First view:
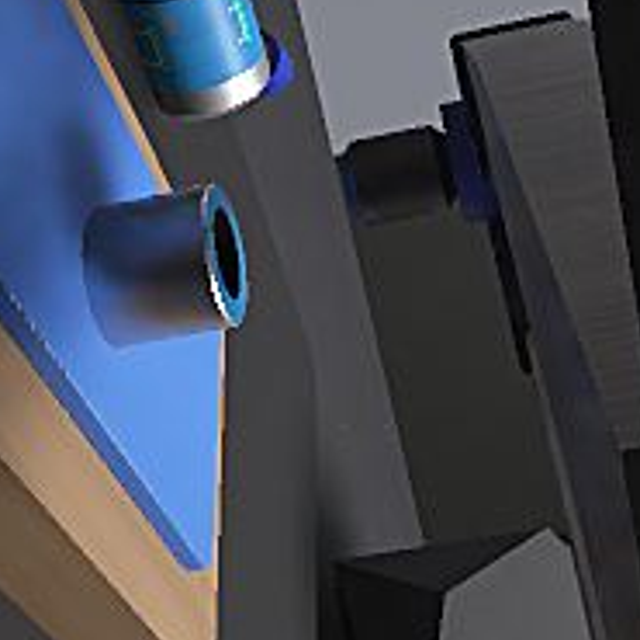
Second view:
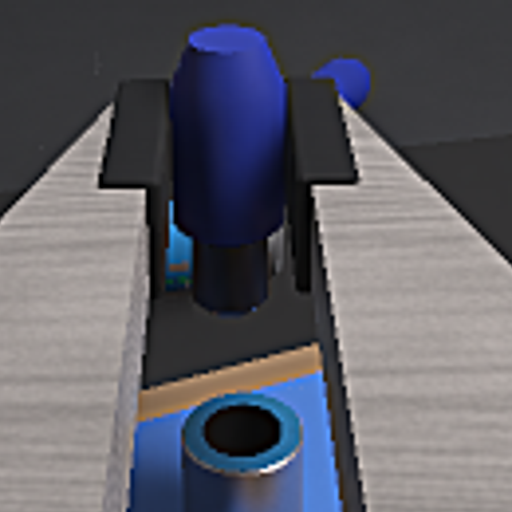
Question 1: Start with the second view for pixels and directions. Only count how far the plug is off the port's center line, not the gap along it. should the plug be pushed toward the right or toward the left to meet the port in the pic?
toward the right
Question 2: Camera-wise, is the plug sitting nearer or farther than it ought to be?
farther
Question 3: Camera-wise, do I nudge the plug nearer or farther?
nearer
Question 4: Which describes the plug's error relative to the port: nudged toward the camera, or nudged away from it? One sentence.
It's nudged away from the camera.
